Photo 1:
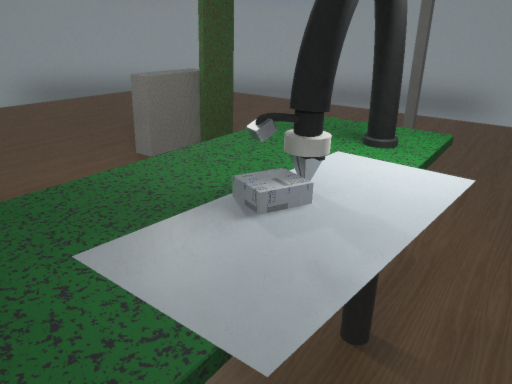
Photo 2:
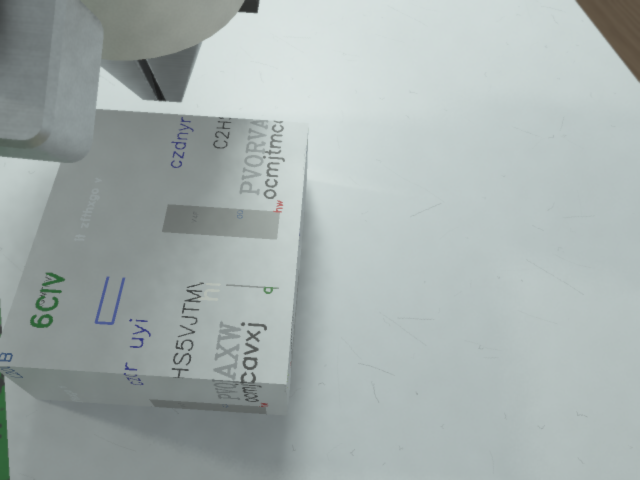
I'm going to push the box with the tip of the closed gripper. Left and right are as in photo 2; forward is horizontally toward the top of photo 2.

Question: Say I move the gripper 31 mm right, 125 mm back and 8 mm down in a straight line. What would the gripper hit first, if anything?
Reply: The box
